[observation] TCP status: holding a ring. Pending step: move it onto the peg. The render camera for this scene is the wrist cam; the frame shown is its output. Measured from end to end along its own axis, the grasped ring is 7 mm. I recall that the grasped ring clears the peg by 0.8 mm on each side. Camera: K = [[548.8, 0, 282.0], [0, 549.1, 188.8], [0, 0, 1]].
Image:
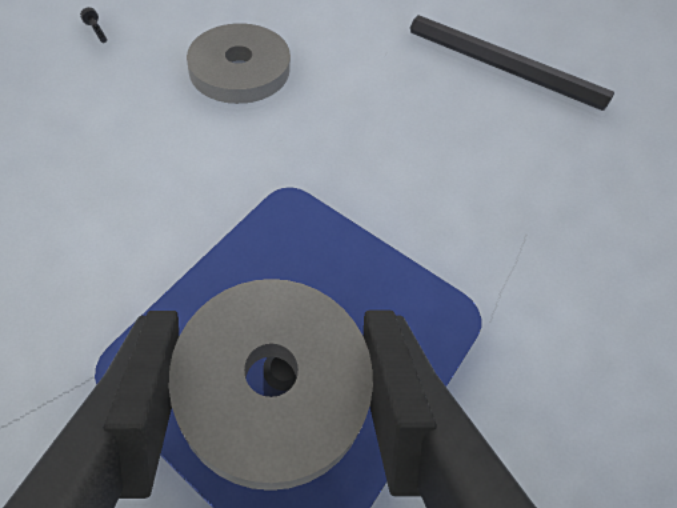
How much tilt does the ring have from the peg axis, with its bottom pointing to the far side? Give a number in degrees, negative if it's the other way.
0
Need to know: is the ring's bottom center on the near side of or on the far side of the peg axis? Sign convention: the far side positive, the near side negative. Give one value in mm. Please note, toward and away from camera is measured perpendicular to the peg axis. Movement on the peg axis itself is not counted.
-3.9
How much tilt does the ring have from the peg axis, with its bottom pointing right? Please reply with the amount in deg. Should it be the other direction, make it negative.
0
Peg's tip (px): (283, 367)
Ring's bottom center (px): (271, 381)
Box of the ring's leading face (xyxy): [174, 294, 367, 490]
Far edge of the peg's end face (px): (284, 353)
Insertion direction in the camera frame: [-0.02, 0.61, 0.79]
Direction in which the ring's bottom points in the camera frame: [-0.02, 0.61, 0.79]
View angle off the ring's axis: 18°
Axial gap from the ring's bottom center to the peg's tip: 1.7 mm
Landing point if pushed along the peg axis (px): (271, 384)
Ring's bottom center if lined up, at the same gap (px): (284, 364)
